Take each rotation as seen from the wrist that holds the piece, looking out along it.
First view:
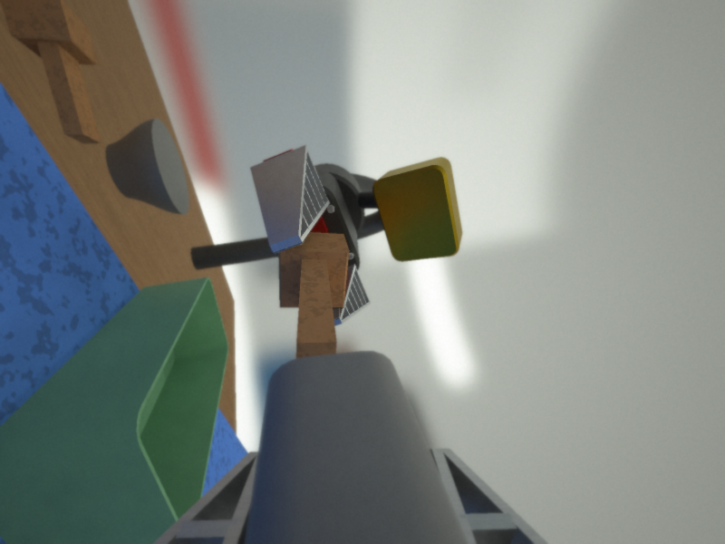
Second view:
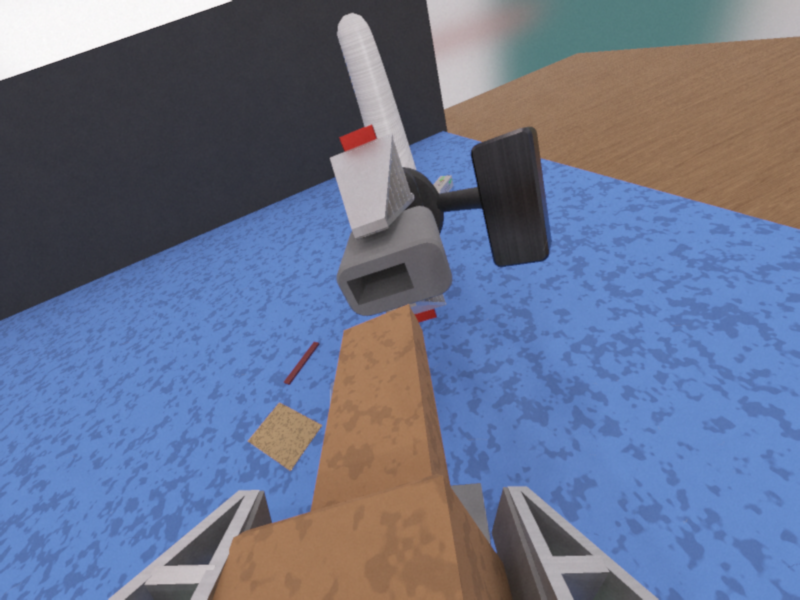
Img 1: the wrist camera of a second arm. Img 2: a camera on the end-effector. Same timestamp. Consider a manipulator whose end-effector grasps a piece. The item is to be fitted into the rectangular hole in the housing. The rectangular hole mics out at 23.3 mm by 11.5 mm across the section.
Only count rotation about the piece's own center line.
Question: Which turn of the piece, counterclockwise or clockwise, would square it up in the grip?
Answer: Clockwise
